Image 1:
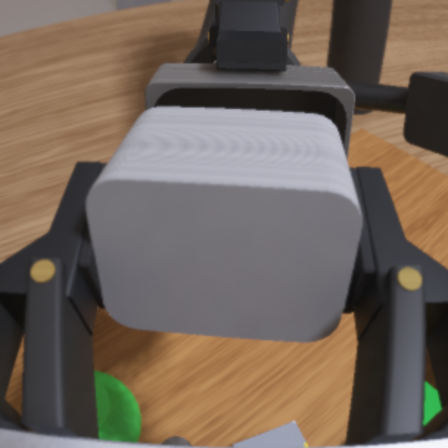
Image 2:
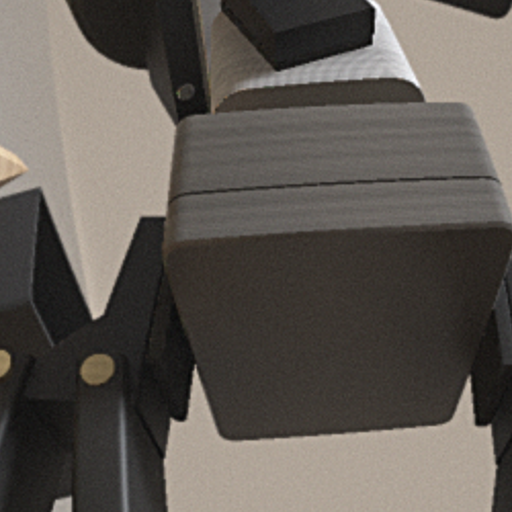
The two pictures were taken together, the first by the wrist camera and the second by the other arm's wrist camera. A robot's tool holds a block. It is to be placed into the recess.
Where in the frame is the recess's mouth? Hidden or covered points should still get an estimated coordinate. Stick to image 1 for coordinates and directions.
(248, 159)
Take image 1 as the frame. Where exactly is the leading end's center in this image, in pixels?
(234, 179)
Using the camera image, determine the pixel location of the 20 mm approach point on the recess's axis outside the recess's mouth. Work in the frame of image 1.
(251, 192)
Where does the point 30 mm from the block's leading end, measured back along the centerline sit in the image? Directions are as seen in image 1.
(222, 253)
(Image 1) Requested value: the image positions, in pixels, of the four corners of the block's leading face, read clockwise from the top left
(132, 106), (342, 115), (324, 245), (144, 233)
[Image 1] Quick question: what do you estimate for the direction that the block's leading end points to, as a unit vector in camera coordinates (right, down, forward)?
[0.12, -0.57, 0.81]
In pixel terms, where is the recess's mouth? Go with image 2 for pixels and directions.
(326, 235)
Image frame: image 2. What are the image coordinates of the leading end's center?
(322, 195)
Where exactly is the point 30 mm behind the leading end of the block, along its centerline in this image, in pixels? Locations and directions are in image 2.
(303, 108)
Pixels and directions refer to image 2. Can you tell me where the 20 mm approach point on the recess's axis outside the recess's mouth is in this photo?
(317, 156)
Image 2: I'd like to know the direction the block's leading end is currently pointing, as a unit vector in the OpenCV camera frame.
[0.14, 0.76, -0.63]
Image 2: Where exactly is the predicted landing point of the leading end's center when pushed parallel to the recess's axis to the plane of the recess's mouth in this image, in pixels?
(328, 250)
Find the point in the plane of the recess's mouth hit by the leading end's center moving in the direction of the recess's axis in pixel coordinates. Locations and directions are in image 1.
(234, 157)
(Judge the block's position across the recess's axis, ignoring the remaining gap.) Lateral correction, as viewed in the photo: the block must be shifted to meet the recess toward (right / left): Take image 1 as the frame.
Right
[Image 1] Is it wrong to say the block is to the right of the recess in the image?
Yes
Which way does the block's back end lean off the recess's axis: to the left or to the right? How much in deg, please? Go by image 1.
Left, 5°
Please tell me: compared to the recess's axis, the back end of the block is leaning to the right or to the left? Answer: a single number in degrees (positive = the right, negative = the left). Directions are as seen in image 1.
-5
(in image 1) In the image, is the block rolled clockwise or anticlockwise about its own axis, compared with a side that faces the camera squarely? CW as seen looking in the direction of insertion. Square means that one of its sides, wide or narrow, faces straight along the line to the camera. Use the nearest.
Anticlockwise
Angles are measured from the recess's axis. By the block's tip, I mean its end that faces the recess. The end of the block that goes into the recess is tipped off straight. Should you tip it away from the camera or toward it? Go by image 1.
away
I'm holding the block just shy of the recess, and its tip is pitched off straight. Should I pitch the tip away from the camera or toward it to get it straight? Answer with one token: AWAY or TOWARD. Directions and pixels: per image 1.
AWAY
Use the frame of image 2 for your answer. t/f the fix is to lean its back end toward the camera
true
